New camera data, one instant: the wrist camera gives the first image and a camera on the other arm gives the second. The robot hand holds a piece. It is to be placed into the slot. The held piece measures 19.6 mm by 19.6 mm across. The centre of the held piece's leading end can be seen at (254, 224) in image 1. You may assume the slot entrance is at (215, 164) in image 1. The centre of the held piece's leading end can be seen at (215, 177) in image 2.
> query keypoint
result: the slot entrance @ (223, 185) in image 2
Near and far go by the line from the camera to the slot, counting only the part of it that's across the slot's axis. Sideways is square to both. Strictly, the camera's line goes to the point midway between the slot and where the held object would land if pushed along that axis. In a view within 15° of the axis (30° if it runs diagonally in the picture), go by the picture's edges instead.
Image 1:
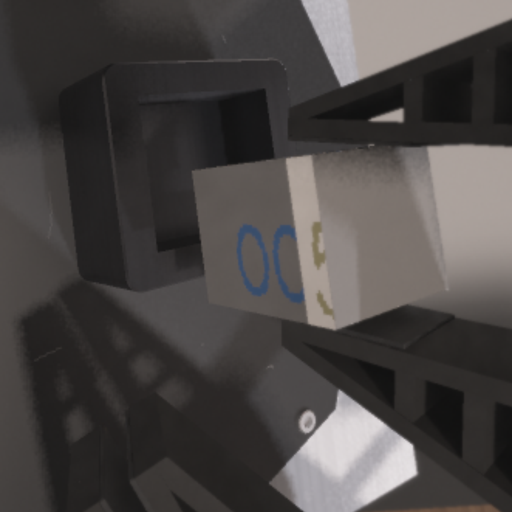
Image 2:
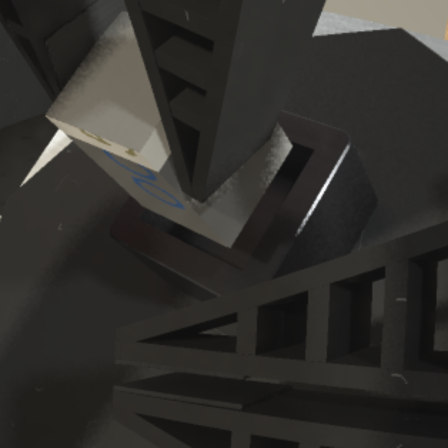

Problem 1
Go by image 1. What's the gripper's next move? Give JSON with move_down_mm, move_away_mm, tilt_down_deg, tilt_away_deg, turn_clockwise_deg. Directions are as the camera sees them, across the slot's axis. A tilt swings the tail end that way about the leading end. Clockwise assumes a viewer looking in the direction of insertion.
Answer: {"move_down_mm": -10.6, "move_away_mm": 3.7, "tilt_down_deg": 0, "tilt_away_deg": 0, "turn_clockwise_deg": 0}
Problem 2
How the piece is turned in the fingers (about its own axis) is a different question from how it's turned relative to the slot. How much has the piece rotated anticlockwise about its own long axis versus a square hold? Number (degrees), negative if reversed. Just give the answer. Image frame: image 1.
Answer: 6
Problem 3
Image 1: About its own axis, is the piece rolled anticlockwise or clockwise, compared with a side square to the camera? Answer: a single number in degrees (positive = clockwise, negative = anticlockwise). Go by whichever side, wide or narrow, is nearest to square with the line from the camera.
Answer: -10
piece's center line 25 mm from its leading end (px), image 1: (363, 226)
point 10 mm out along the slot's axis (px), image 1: (244, 160)
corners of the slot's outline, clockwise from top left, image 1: (138, 95), (265, 88), (284, 224), (157, 252)
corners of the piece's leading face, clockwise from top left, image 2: (202, 115), (292, 146), (230, 248), (143, 206)
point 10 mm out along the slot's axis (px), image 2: (202, 159)
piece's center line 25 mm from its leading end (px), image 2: (142, 89)
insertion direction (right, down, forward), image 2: [0.52, 0.40, 0.75]
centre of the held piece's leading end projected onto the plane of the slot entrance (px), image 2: (253, 223)
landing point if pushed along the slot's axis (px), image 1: (201, 224)
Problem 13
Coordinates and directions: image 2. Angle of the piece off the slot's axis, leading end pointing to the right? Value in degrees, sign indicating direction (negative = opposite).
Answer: 0
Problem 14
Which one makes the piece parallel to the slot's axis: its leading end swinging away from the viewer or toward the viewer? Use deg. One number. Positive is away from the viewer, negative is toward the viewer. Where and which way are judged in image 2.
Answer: 0
